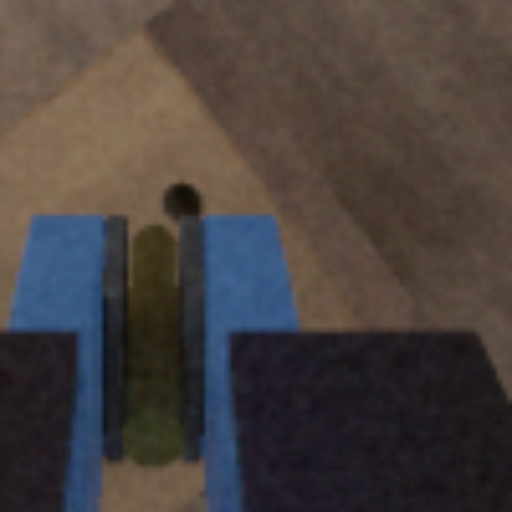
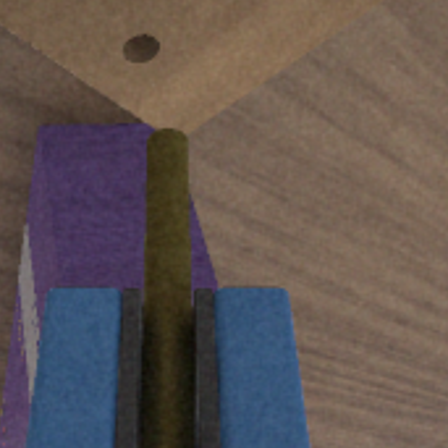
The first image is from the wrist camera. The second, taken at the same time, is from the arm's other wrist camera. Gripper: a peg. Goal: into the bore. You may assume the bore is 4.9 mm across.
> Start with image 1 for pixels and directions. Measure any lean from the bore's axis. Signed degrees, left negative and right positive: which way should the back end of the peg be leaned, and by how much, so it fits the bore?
-13°

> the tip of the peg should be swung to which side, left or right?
right
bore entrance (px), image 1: [182, 203]
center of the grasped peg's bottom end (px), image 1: [153, 246]
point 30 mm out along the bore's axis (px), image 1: [119, 293]
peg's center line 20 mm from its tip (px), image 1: [153, 315]
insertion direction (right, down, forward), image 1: [0.22, -0.25, 0.94]
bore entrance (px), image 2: [141, 49]
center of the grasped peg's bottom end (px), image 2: [167, 141]
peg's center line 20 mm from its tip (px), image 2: [167, 305]
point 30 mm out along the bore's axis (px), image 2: [200, 249]
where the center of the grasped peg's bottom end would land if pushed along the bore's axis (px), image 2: [140, 49]
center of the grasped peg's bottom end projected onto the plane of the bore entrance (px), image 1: [183, 203]
